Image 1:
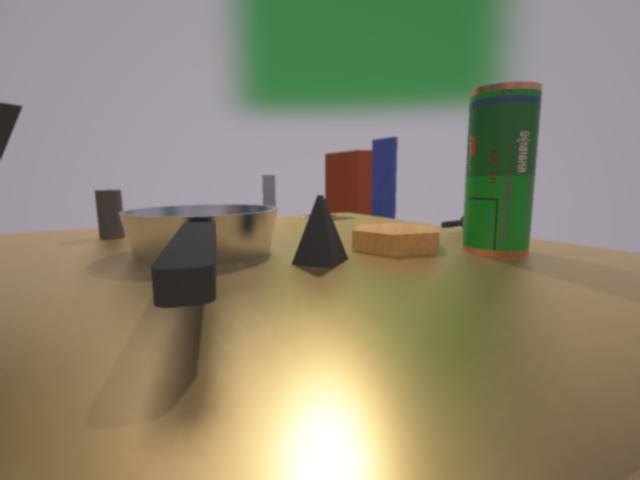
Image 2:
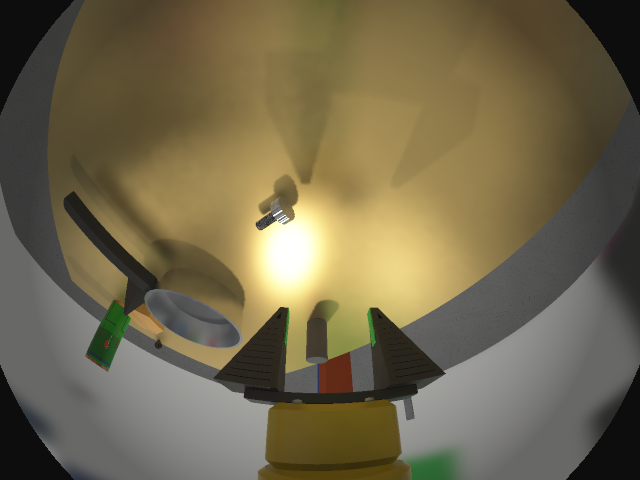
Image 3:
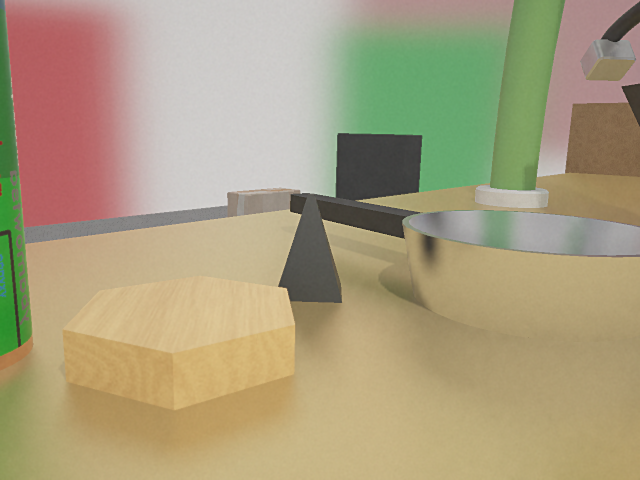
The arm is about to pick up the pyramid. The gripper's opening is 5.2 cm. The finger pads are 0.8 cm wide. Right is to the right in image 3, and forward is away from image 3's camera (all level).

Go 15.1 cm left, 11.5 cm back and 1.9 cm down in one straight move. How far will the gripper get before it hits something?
All the way
